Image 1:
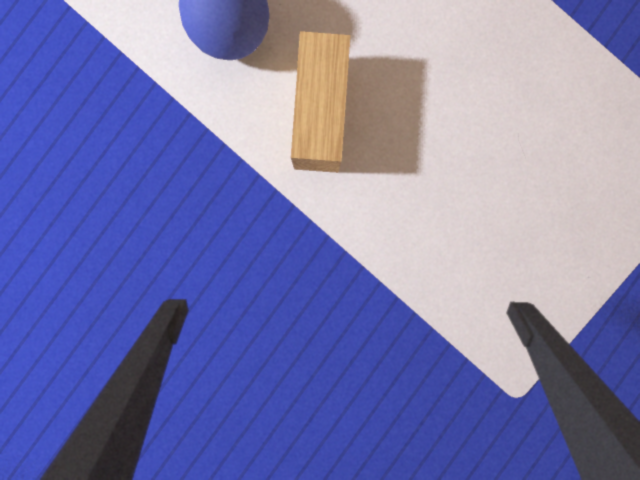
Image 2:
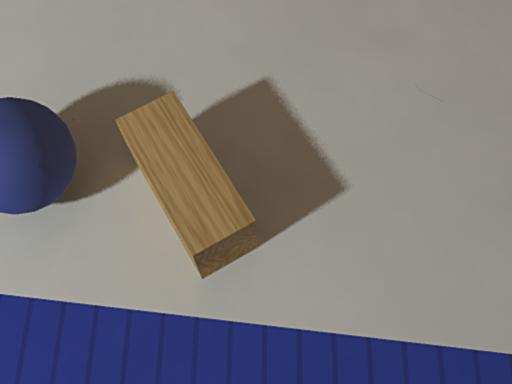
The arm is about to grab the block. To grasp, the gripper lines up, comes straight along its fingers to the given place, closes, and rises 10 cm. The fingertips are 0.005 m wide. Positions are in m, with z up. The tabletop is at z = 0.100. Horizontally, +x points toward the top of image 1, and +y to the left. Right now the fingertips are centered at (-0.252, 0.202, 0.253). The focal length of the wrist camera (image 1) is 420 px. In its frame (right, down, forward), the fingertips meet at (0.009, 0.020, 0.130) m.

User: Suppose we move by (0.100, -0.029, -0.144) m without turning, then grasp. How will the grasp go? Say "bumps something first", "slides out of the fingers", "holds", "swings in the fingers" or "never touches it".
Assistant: bumps something first

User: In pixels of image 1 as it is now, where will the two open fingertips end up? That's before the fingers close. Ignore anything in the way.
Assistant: (299, 120) and (450, 122)

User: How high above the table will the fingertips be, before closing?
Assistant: 0.009 m

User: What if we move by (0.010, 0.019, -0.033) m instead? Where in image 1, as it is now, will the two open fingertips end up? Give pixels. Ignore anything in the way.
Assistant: (164, 267) and (419, 270)

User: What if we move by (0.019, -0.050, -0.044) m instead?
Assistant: (341, 242) and (578, 245)
